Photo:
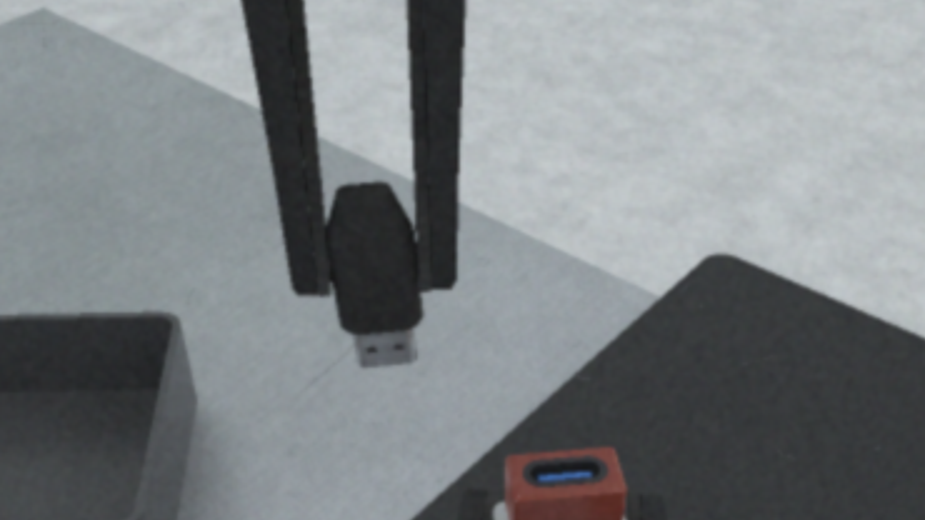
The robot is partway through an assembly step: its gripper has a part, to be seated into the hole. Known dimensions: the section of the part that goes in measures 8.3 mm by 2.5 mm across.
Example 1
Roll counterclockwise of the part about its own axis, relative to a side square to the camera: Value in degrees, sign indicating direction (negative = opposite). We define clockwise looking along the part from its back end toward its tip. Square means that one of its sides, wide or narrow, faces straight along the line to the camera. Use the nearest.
-2.6
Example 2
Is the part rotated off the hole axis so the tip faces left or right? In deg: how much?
right, 3.1°
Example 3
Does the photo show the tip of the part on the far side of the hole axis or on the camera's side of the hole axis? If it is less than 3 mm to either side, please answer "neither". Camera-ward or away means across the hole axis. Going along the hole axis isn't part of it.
far side
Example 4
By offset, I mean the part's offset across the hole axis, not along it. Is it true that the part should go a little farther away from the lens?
No
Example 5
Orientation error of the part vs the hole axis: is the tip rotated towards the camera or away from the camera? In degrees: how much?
away, 3.2°
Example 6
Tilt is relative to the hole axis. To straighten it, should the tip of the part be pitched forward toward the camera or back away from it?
The tip should be pitched forward toward the camera.
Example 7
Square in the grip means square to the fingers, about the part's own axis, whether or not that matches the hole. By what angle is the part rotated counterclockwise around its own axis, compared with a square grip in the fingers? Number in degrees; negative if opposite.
0.1
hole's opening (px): [565, 471]
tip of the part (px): [387, 361]
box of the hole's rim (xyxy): [530, 461, 600, 482]
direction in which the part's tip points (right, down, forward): [0.01, 0.71, 0.71]
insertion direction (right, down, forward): [-0.04, 0.75, 0.67]
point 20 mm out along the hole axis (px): [573, 344]
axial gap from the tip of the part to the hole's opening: 2 mm
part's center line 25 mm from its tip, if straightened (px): [377, 199]
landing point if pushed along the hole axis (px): [388, 375]
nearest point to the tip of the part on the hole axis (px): [566, 457]
